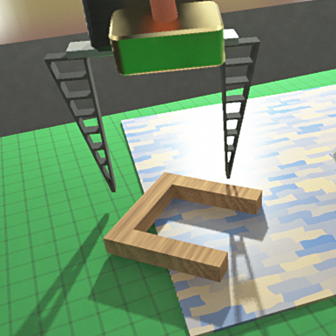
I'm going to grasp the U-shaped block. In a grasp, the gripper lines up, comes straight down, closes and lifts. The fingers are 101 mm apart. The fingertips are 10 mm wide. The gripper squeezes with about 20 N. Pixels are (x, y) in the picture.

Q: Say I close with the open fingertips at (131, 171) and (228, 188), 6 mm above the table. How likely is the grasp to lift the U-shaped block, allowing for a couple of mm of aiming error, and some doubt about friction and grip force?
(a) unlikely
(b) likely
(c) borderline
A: a
